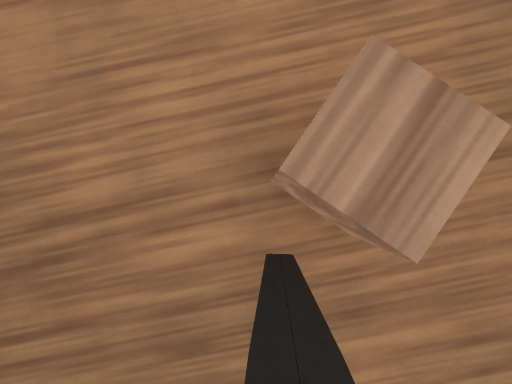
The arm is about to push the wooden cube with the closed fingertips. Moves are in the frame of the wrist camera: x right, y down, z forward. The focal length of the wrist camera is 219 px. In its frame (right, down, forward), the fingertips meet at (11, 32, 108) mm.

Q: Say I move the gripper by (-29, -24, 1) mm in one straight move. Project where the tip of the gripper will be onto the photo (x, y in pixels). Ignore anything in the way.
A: (219, 209)

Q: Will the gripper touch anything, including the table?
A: No.

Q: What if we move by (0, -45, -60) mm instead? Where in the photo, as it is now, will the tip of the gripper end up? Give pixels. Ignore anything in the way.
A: (307, 133)

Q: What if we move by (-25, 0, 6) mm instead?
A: (230, 254)

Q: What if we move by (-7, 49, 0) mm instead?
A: (265, 356)
